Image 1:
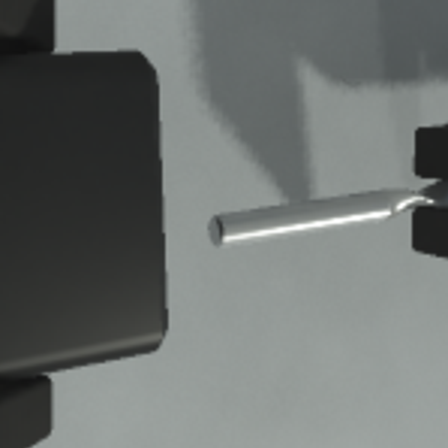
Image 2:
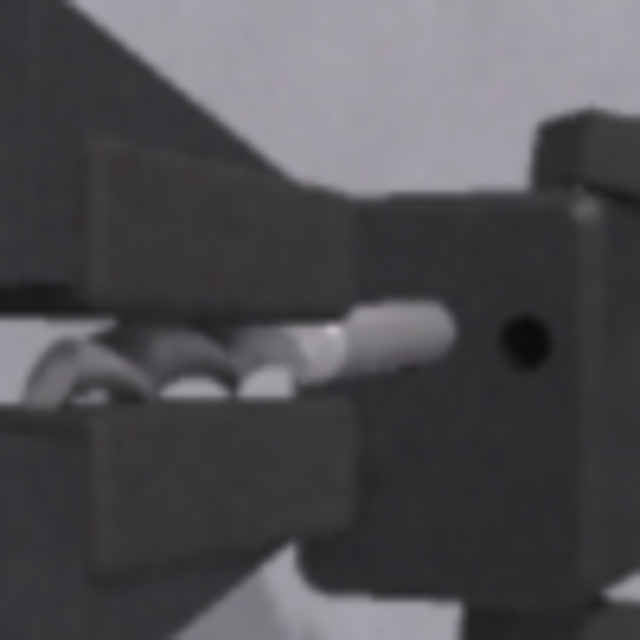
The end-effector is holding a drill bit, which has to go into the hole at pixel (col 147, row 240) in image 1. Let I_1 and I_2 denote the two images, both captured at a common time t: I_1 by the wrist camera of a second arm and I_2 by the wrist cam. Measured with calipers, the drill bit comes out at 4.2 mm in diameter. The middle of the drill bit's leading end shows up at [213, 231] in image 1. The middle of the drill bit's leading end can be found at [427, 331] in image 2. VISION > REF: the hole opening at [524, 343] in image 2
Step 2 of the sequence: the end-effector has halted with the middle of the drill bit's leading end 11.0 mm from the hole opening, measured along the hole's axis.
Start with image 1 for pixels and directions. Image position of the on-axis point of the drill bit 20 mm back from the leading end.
[351, 210]

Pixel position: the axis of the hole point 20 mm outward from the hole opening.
[291, 220]

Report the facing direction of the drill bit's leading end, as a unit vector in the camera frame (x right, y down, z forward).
[-0.95, 0.14, -0.29]

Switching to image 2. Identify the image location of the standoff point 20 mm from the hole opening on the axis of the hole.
[432, 344]

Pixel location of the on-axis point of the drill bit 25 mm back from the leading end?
[308, 346]

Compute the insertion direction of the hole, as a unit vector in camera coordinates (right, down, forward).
[0.34, -0.05, 0.94]

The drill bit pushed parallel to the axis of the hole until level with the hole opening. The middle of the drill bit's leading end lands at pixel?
[478, 331]

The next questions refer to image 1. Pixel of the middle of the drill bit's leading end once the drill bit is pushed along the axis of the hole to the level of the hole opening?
[133, 242]

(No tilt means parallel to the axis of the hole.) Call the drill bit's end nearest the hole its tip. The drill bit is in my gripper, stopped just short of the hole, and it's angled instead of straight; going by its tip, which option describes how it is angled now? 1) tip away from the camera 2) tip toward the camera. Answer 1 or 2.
1

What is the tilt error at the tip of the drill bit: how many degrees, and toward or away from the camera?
5° away from the camera

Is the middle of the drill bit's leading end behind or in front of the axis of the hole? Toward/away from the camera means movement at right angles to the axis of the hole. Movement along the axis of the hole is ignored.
Behind

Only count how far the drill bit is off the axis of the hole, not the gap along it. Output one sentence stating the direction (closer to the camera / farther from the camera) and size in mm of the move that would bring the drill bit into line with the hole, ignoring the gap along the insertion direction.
Move it 4 mm closer to the camera.

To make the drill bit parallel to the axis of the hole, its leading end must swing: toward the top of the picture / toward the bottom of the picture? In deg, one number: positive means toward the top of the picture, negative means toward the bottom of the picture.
+1

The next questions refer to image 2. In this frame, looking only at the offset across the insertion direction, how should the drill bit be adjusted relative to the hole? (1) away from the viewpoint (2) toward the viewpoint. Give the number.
2

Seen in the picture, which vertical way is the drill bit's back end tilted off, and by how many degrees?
Down, 2°

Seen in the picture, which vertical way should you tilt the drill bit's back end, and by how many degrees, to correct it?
Up, 2°
